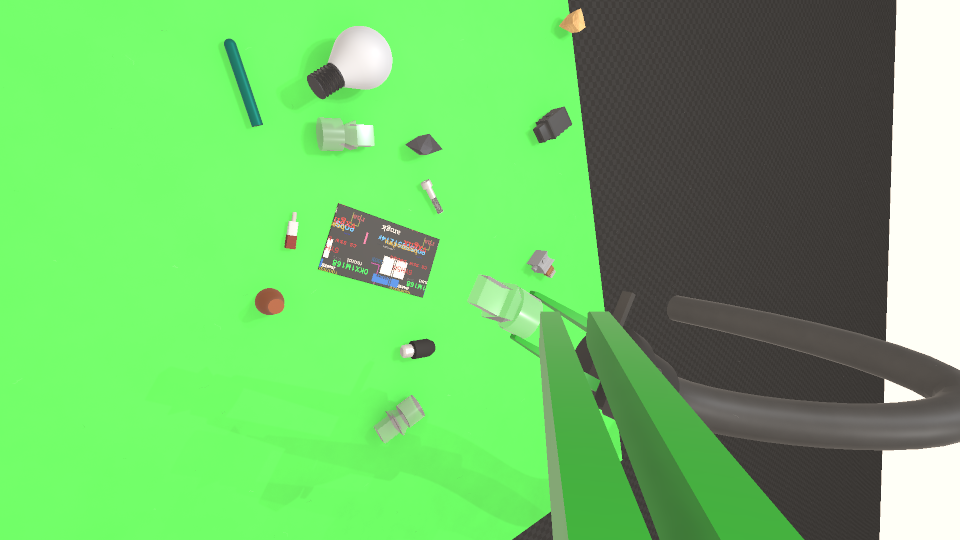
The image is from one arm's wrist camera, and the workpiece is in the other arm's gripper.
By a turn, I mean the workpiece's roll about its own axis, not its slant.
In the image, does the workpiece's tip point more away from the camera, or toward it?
toward
